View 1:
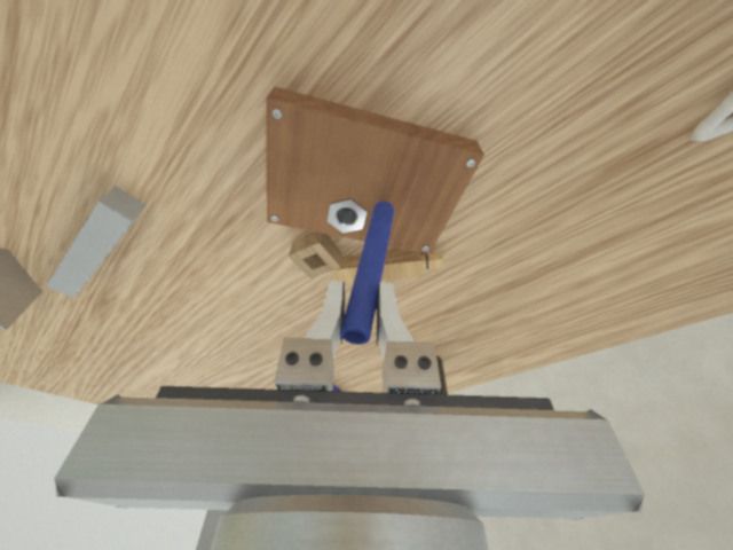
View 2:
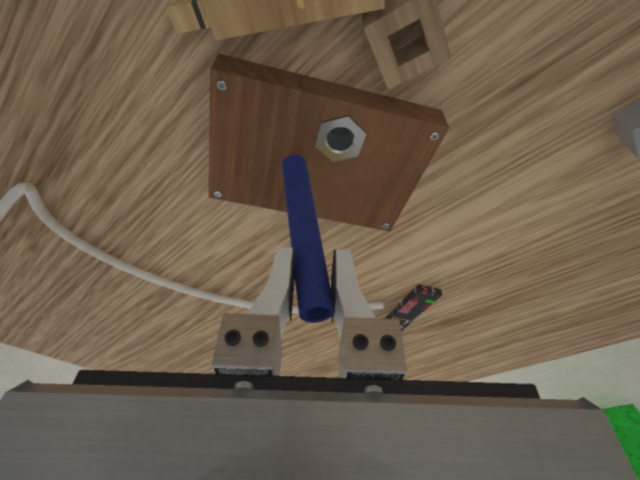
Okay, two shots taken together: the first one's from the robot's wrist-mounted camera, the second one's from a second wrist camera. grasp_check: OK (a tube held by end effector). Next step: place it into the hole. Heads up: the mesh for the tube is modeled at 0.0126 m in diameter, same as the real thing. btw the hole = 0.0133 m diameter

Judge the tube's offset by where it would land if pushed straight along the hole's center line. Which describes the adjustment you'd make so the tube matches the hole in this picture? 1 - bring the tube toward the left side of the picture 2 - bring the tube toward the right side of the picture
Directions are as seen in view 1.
1
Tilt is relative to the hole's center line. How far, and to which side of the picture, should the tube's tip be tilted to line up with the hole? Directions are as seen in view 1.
9° to the left
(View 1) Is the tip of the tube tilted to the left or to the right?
The tip is tilted to the right.
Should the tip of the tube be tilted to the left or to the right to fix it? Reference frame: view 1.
The tip should be tilted to the left.
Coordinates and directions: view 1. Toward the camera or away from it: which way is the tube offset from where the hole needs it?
Toward
